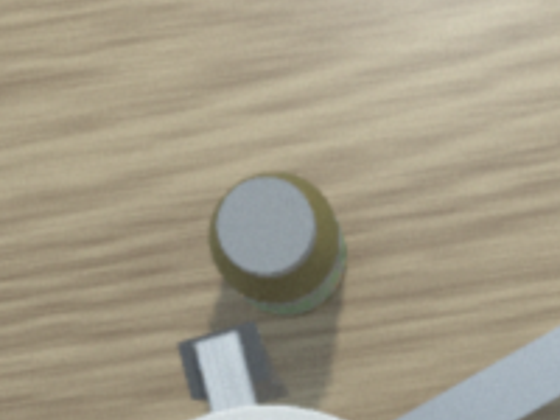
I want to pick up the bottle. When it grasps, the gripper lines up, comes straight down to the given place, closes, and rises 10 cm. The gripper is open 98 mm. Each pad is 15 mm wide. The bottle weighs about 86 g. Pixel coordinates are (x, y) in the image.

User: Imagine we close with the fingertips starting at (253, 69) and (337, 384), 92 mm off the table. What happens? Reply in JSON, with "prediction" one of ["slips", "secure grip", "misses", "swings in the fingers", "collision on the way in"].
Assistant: {"prediction": "secure grip"}
